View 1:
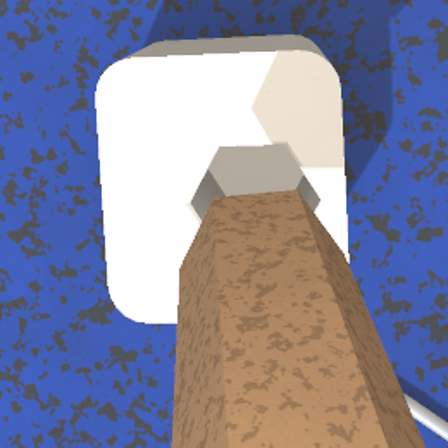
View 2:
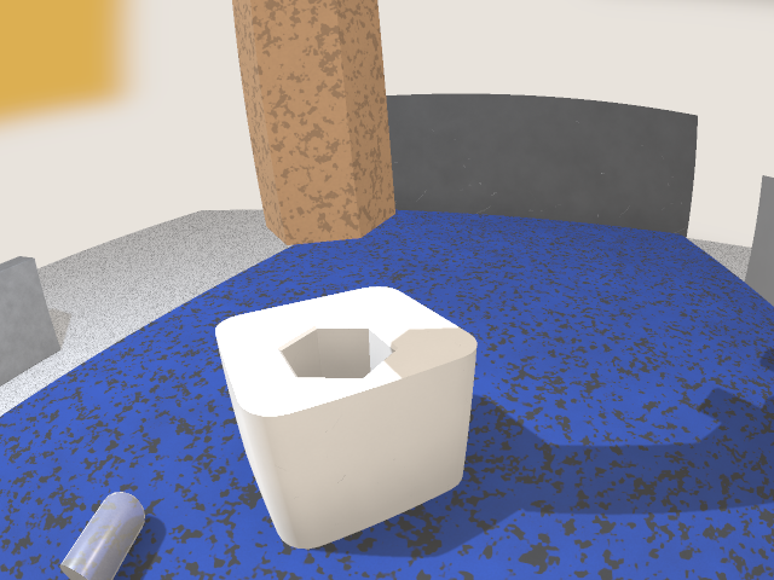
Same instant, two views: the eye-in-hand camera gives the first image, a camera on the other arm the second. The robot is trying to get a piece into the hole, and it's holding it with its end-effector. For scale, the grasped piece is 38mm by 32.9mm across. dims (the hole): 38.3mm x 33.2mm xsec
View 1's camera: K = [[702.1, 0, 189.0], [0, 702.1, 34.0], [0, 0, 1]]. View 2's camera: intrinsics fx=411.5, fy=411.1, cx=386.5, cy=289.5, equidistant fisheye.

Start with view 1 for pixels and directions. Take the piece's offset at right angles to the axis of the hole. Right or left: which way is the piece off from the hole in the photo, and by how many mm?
Right, 2.4 mm
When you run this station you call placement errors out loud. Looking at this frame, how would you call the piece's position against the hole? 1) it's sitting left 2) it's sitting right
2
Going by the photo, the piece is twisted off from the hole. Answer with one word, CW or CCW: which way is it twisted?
CCW
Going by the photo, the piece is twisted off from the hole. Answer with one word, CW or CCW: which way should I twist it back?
CW
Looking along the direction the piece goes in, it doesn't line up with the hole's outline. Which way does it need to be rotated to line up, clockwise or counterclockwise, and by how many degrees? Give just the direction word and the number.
clockwise 2.2
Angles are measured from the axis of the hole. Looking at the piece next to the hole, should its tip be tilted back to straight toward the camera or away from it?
Its tip should be tilted back away from the camera.
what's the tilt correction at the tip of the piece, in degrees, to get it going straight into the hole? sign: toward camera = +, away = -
-6.3°
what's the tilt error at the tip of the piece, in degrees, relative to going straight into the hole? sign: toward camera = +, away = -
+6.3°
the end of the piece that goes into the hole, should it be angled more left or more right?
right
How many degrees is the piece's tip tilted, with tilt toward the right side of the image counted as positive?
-6.2°
